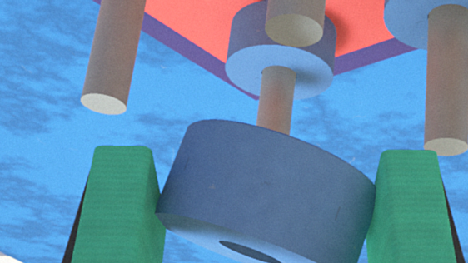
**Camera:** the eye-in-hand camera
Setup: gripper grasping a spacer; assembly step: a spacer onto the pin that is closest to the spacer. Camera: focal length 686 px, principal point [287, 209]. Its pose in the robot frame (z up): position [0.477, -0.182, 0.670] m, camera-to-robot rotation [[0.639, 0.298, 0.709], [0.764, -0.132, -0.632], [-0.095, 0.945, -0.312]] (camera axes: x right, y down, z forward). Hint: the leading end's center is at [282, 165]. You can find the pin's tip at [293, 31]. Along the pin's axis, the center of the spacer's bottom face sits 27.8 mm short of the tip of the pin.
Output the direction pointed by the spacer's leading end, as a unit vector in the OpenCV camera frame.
[0.33, -0.92, 0.21]

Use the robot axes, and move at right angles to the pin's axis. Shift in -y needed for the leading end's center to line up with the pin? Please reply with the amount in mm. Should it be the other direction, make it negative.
1

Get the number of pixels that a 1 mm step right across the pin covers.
5.3

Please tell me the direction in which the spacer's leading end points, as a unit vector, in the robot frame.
[0.08, 0.24, -0.97]

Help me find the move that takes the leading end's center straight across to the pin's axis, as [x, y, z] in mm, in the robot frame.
[0.7, -1.3, 0.0]

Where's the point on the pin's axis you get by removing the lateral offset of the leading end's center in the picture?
[279, 168]

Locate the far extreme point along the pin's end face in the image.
[292, 46]

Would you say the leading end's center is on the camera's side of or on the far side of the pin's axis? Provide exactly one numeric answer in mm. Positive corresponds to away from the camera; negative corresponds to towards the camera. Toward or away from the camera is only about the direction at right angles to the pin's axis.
-1

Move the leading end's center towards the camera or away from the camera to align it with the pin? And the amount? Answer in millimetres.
1 mm away

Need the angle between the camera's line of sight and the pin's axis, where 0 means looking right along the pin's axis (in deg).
57

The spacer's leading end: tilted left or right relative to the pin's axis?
right

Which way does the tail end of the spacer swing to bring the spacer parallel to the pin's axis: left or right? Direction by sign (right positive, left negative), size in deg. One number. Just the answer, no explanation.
13

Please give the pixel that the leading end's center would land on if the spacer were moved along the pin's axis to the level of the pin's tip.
[296, 27]

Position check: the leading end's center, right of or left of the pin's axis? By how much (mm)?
0 mm

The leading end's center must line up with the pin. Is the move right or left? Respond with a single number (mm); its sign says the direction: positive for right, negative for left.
0

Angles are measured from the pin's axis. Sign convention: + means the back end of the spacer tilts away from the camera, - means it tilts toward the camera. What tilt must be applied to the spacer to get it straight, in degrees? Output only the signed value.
-6

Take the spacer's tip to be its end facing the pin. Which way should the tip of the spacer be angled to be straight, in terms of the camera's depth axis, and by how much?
Away from the camera, 6°

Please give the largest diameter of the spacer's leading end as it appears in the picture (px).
204

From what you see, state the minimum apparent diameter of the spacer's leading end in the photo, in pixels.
54
